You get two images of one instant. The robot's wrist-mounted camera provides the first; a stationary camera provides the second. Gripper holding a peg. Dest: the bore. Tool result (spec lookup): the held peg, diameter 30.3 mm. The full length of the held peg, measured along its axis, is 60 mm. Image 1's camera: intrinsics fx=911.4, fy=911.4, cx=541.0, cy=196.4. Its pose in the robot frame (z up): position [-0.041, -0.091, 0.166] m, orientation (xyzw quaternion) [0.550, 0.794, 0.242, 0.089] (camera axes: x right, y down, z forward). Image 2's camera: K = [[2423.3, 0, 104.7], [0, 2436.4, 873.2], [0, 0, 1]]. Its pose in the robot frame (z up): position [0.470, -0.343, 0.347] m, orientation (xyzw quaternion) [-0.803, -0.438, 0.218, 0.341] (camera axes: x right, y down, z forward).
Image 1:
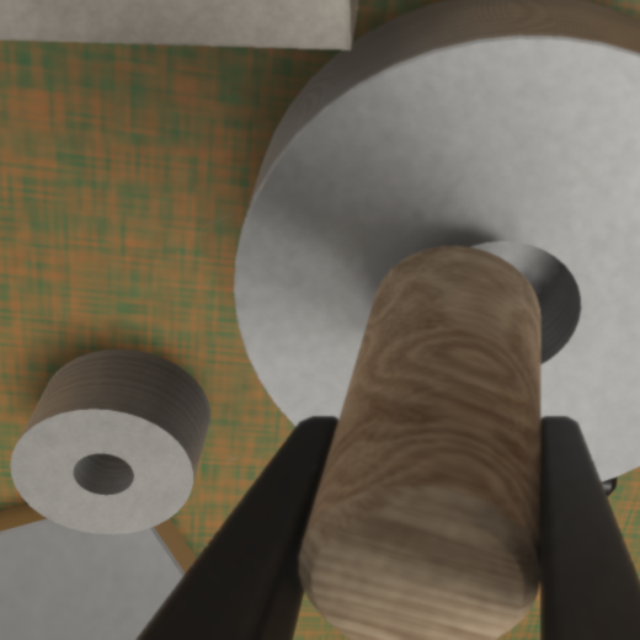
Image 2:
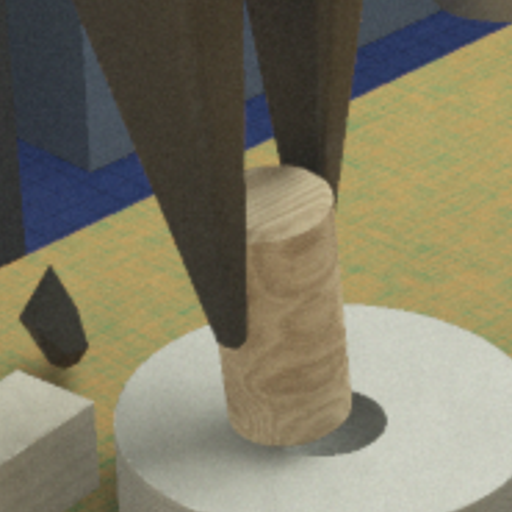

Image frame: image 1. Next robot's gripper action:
Swing the peg's rear end 7 degrees right and 2 degrees away from the camera, pivoting on its leading end. Move the peg 8 mm right and 5 mm away from the camera. Then slide it straight in.

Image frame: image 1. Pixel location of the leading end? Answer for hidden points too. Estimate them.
(457, 312)

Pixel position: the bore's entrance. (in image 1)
(499, 312)

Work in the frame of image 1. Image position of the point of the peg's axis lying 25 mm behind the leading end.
(444, 402)

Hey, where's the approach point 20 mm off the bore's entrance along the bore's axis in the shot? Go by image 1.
(509, 381)

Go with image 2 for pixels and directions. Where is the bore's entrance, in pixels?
(322, 421)

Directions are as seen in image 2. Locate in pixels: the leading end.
(290, 413)

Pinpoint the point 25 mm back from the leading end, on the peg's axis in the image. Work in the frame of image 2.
(280, 327)

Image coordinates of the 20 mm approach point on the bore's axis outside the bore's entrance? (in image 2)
(323, 348)

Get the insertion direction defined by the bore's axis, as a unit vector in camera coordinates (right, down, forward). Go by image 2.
[0.05, 0.74, 0.67]

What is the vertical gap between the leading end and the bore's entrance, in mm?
5

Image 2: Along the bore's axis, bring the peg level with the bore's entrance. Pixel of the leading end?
(290, 430)

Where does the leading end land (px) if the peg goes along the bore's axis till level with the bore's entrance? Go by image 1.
(456, 296)

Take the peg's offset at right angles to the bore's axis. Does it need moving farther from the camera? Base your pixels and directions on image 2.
Yes.

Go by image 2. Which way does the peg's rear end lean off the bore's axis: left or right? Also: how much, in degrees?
5 degrees left

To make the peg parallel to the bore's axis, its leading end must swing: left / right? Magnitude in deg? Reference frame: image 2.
5 degrees left
